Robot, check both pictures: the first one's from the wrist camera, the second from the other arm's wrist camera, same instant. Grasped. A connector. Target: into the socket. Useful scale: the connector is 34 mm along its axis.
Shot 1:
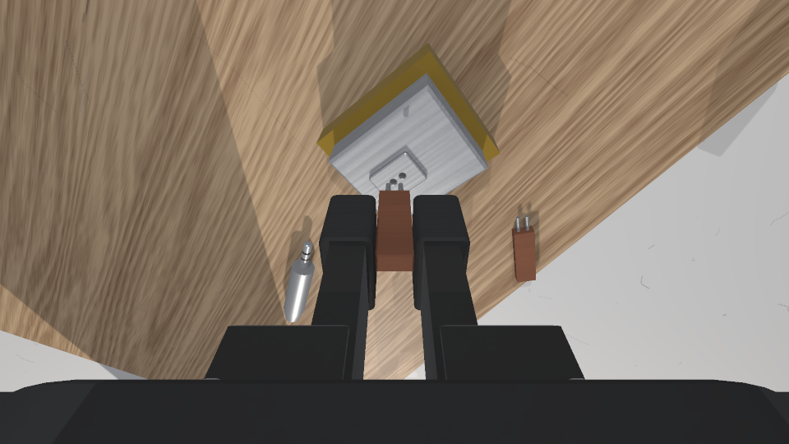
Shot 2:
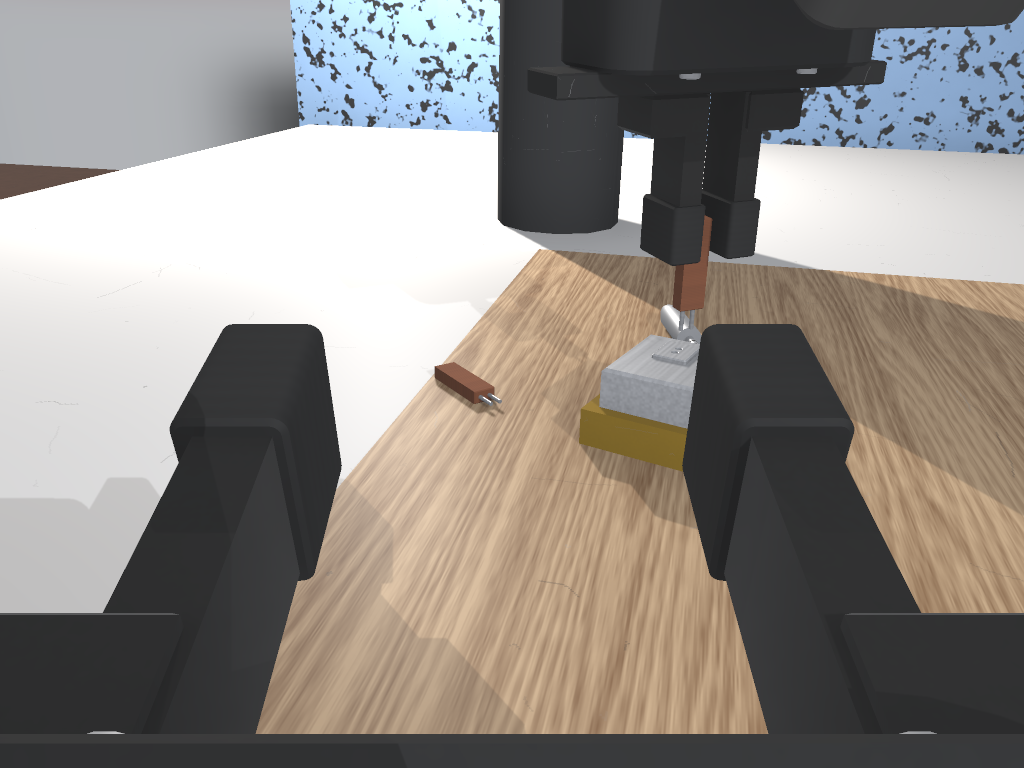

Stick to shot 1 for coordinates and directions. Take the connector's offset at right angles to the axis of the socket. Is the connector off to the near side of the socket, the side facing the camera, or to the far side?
near
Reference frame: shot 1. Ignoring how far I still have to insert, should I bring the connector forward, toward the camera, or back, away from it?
I should bring it back.
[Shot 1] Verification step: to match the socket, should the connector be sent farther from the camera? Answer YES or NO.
YES
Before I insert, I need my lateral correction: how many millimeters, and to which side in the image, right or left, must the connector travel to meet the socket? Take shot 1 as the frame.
0.9 mm, right
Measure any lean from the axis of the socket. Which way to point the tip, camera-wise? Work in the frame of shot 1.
Toward the camera.
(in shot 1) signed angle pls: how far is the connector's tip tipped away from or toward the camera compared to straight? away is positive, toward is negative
+2°
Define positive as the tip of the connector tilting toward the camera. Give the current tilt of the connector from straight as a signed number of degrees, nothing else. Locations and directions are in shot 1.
-2
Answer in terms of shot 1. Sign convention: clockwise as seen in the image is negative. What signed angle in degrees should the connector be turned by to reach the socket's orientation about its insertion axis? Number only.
39
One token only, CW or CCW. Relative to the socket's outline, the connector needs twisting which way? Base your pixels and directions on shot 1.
CCW
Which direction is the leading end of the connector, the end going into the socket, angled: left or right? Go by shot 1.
left
